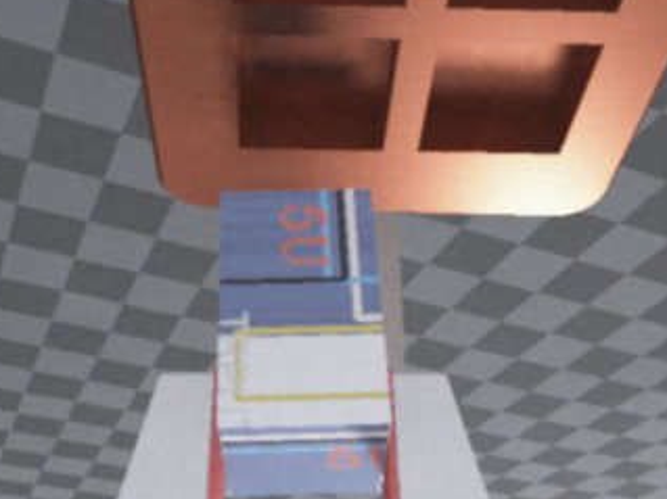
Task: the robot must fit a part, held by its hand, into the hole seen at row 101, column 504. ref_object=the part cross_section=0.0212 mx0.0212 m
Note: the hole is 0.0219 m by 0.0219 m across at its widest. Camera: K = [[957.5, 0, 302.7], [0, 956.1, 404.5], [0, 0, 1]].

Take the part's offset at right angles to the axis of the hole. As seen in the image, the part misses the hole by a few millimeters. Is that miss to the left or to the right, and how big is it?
To the left, 31 mm
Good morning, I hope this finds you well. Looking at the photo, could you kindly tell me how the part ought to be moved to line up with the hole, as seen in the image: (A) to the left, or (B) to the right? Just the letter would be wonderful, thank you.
B
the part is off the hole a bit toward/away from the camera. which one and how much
away, 12 mm
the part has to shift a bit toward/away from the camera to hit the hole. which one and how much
toward, 12 mm
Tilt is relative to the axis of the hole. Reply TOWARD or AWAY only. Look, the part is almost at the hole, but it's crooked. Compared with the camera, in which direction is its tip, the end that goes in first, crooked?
AWAY
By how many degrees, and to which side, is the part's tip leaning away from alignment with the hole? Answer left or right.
2 degrees, left
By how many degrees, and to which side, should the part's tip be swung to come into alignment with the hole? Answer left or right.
2 degrees, right
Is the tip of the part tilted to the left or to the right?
The tip is tilted to the left.
